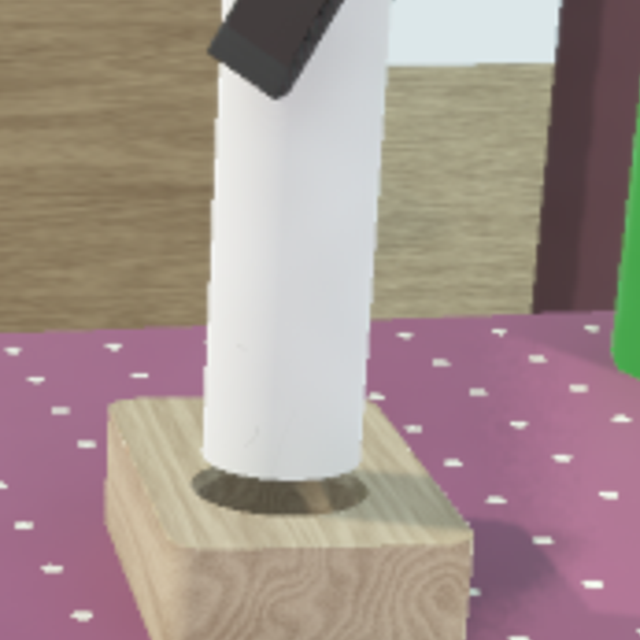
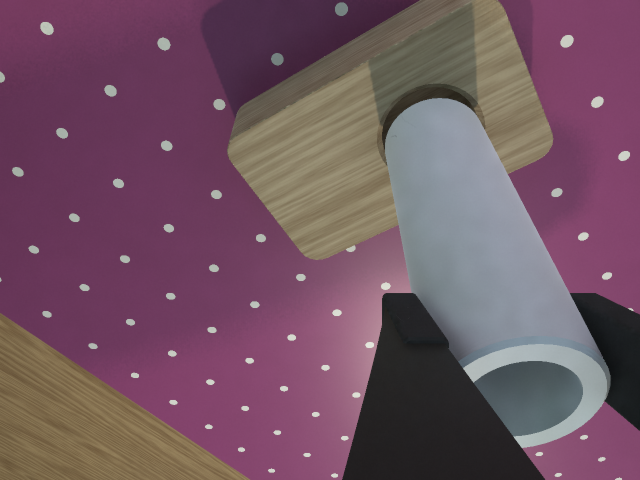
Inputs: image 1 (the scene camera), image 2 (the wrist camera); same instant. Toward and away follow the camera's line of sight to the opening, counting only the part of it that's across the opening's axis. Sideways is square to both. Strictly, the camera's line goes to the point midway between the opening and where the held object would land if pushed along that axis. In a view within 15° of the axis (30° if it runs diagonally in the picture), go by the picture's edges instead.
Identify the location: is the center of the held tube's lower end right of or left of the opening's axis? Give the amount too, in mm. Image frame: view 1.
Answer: Right, 0.1 mm
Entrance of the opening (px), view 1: (279, 487)
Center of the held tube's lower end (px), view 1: (281, 455)
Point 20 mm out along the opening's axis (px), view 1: (284, 397)
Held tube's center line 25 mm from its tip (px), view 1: (287, 341)
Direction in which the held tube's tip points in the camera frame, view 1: [-0.03, 0.92, 0.39]
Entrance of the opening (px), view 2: (430, 135)
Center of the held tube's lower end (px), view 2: (433, 144)
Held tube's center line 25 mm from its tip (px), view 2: (446, 182)
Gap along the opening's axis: 7.1 mm
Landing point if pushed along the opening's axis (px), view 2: (430, 135)
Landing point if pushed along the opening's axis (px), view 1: (279, 487)
